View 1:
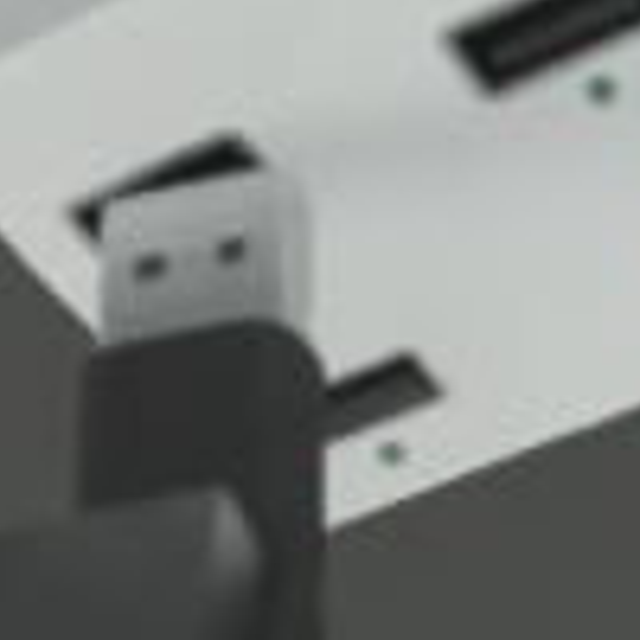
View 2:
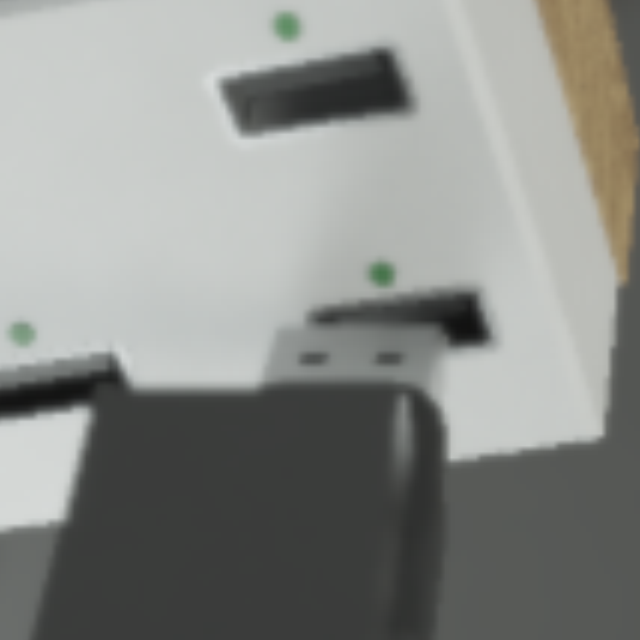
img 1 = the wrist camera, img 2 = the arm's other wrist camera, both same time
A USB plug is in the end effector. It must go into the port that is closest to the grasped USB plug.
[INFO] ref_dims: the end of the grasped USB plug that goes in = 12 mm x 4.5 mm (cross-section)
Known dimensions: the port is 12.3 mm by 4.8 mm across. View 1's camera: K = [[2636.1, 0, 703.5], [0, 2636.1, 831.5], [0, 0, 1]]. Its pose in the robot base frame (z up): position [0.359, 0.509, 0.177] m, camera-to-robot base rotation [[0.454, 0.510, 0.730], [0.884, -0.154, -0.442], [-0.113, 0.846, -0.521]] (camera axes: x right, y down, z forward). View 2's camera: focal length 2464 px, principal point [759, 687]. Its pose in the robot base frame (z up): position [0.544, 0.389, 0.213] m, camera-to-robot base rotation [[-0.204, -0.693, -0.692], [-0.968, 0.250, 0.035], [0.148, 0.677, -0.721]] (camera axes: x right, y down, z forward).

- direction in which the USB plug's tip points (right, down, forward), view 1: [-0.05, -0.91, 0.42]
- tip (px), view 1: [209, 204]
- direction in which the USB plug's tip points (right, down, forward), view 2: [-0.02, -0.56, 0.83]
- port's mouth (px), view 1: [172, 201]
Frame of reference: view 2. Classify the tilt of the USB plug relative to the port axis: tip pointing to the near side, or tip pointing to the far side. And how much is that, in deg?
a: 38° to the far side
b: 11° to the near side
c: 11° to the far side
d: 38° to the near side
c
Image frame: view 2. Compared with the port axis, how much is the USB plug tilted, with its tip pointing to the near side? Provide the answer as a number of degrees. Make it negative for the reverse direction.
-11
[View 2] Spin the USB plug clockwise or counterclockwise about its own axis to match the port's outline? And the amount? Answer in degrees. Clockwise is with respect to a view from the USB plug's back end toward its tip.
12° counterclockwise
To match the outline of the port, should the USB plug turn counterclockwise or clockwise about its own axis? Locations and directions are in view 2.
counterclockwise
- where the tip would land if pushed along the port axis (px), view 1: [211, 184]
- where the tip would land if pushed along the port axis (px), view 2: [366, 336]
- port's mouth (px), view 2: [404, 330]
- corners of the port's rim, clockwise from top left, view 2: [313, 317], [476, 290], [494, 343], [334, 368]
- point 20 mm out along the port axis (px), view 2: [369, 511]
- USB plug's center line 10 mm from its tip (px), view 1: [204, 338]
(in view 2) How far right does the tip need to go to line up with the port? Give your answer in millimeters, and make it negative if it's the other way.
2.6
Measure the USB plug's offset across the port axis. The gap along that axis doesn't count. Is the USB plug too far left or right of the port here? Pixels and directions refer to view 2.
left
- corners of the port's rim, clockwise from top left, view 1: [68, 212], [232, 136], [277, 191], [116, 264]
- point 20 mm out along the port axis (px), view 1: [144, 433]
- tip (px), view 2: [362, 352]
